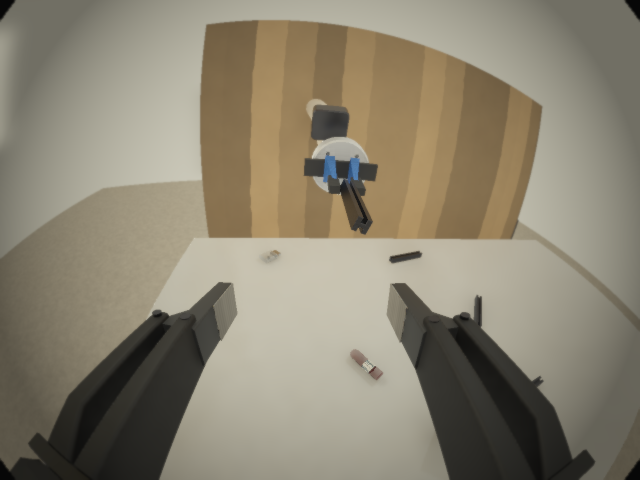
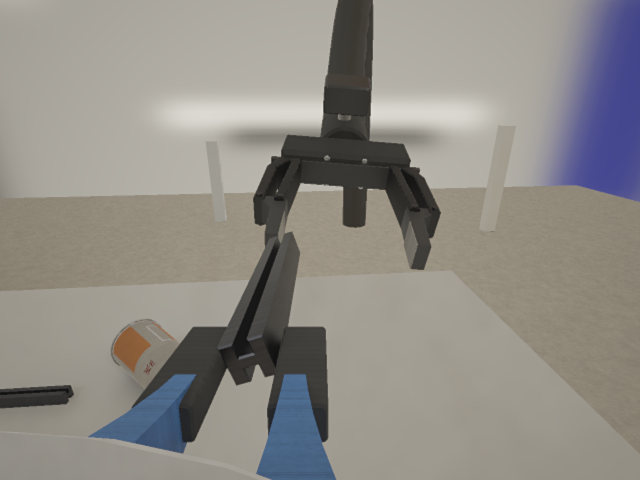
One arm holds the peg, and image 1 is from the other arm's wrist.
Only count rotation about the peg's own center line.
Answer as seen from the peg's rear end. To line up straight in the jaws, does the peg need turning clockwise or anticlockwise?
Clockwise
